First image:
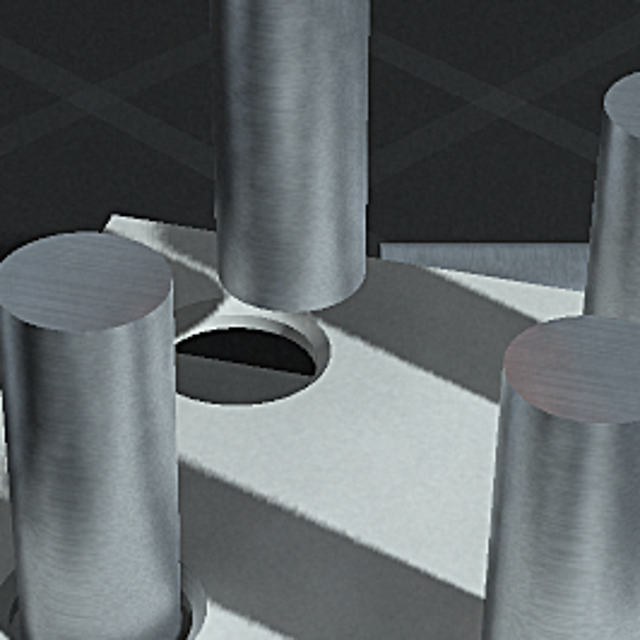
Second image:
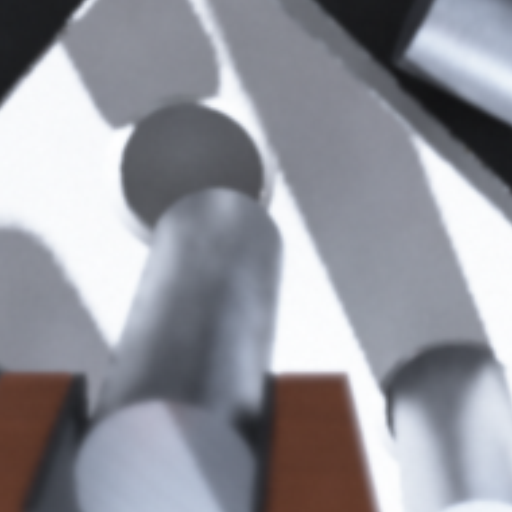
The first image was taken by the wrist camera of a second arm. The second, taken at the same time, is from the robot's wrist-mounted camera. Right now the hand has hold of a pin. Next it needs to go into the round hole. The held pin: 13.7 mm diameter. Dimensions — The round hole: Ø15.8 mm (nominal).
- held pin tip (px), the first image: (291, 270)
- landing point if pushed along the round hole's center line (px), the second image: (224, 219)
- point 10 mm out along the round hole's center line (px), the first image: (236, 261)
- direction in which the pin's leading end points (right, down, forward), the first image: [0.00, 0.74, 0.67]
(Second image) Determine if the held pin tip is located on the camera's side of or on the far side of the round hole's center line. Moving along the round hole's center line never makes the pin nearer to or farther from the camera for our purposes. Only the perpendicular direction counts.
far side
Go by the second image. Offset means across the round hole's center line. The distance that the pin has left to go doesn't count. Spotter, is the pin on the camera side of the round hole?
No
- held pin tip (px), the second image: (218, 254)
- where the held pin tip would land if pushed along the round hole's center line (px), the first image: (290, 364)
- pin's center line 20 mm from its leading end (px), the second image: (201, 332)
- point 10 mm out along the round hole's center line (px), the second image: (182, 209)
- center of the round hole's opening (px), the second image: (190, 179)
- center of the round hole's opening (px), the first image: (236, 349)
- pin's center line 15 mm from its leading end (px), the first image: (290, 128)
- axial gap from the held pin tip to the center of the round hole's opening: 11 mm
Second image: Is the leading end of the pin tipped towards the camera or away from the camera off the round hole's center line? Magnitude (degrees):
0°
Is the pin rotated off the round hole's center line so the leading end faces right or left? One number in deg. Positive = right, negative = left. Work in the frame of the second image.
1
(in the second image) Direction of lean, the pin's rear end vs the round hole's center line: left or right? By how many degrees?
1° left
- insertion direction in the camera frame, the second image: [0.03, -0.46, 0.89]
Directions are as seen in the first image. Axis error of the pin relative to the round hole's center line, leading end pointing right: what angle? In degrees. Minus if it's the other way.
1
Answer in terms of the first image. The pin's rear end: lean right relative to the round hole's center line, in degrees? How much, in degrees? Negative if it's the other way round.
-1
